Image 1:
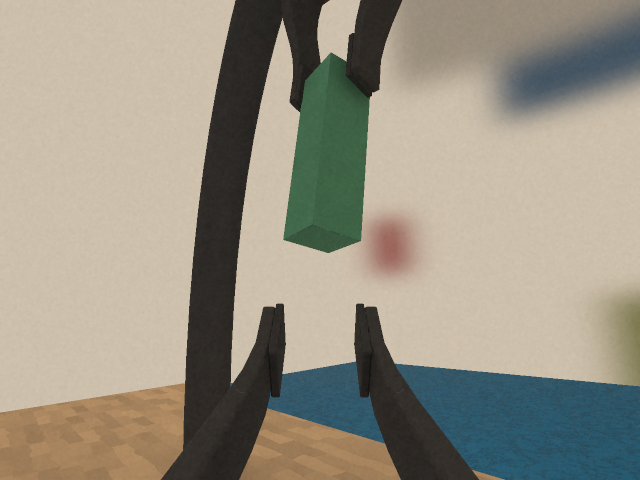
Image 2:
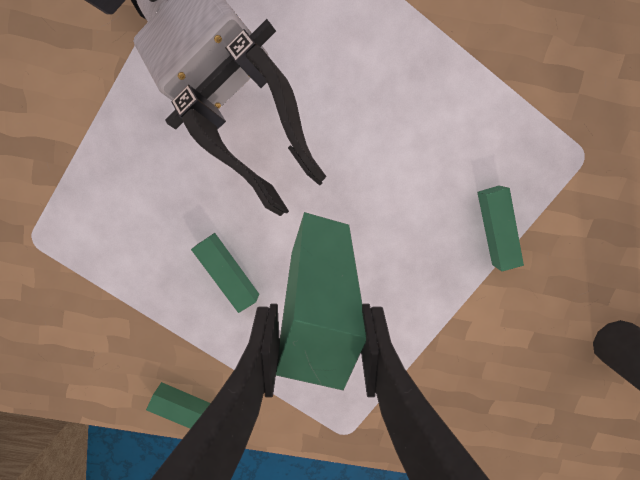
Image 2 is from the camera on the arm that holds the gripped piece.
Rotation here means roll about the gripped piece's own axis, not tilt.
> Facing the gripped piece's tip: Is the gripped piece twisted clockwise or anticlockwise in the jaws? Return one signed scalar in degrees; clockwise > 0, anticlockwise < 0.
-17
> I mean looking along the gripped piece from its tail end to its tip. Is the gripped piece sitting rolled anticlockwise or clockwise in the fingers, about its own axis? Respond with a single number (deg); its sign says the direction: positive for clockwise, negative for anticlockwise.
17
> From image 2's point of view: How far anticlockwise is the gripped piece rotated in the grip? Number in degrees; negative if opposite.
-17
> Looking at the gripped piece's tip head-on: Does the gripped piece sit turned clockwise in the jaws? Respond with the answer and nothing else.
No
